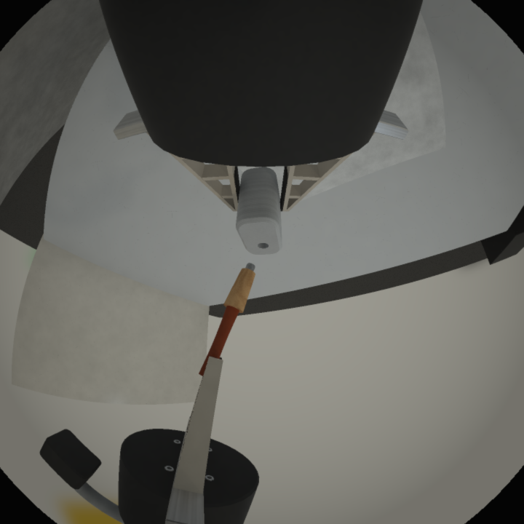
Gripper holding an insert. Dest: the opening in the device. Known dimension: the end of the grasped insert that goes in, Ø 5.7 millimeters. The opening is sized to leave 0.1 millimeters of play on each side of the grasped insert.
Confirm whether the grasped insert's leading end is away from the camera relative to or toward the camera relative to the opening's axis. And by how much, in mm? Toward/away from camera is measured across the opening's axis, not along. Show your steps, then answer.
Tip at [251, 265], opening at [262, 245]
Gap along the axis ≈ 1.5 mm
Pushed straight in, it lands at [251, 262]
Its miss has a component of 17.4 px away from the camera
Scale that way ≈ 0.79 px/mm
Offset = 17.4 / 0.79 = 22.0 mm
Answer: away, 22.0 mm
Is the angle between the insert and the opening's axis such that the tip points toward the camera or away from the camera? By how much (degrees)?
away, 2°
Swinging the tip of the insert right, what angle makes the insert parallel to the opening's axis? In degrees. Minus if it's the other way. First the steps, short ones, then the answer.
Tip at [251, 265]
50 mm back along its center line: [220, 339]
If it were straight, that would be at [248, 345]
The difference has a component of 28.0 px left
At about 1.77 px/mm, that's 28.0 / 1.77 = 15.8 mm
Its rear end leans asin(15.8 / 50) = 18° that way, so its tip points right
Answer: -18
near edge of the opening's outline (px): [263, 243]
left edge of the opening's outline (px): [257, 245]
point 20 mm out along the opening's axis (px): [262, 280]
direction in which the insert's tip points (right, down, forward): [0.33, -0.82, 0.46]
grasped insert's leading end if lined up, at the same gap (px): [262, 248]
